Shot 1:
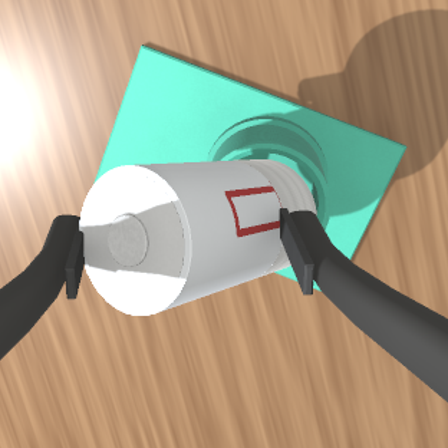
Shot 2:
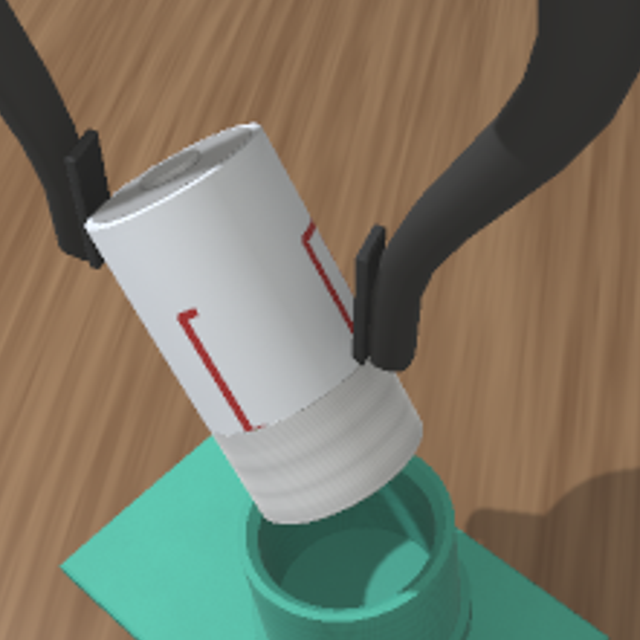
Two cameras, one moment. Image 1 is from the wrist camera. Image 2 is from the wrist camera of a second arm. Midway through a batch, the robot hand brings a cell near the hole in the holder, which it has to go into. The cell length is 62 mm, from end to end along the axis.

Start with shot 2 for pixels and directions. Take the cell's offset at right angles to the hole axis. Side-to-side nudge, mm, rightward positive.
-2 mm
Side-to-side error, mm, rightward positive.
2 mm
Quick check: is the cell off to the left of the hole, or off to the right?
It's off to the right.
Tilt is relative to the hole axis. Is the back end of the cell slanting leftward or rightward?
It slants leftward.
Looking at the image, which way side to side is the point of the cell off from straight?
Right
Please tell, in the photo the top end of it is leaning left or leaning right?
left
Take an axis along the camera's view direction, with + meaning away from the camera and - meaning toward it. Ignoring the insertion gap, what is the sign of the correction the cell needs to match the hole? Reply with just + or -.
-
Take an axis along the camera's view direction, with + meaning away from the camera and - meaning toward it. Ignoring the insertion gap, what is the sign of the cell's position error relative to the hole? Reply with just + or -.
+
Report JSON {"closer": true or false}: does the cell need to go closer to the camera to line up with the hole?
{"closer": true}
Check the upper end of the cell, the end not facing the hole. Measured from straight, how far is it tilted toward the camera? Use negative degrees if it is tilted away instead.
-27°
